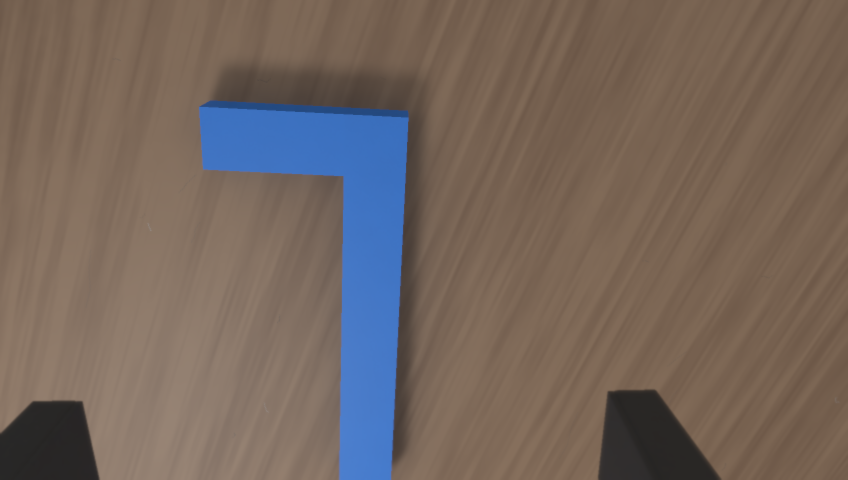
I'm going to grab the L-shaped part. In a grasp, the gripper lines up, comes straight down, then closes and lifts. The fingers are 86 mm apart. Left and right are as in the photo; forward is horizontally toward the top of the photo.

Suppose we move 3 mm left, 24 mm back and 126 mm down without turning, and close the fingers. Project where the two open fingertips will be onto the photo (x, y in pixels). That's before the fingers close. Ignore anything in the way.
(252, 276) and (490, 272)

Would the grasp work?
Yes
